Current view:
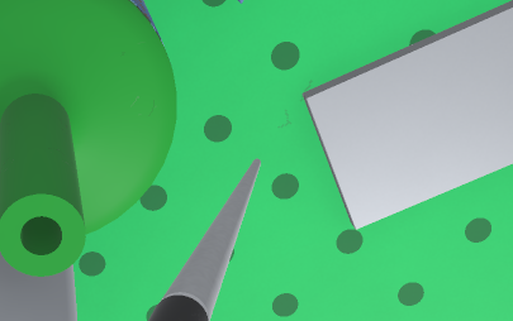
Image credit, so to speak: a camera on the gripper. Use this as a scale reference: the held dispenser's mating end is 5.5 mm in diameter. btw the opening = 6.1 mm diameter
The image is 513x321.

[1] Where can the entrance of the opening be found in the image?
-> (41, 235)

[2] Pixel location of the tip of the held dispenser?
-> (257, 162)

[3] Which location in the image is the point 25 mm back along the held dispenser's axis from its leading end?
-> (226, 226)

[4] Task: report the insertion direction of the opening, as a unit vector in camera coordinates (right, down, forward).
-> [-0.04, -0.44, 0.90]

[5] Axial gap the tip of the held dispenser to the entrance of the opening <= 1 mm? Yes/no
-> no

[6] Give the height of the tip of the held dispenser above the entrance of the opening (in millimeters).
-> 5

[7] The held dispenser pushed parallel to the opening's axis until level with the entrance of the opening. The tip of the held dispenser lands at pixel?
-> (250, 150)

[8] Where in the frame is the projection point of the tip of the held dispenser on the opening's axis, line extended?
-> (42, 249)

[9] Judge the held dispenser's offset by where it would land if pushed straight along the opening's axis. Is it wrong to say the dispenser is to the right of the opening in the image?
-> No

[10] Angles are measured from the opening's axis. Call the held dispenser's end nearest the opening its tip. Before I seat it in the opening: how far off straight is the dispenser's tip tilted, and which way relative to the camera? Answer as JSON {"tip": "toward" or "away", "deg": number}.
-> {"tip": "away", "deg": 6}

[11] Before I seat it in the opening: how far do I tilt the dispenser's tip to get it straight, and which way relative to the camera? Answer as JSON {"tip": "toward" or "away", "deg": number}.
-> {"tip": "toward", "deg": 6}

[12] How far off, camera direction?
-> 4 mm too close to the camera.

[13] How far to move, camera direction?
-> 4 mm away from the camera.

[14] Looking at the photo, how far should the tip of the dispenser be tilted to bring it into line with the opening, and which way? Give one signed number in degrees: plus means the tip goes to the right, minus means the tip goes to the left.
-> -18°

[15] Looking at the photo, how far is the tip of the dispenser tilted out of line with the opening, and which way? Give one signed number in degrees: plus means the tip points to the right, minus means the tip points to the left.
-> 18°
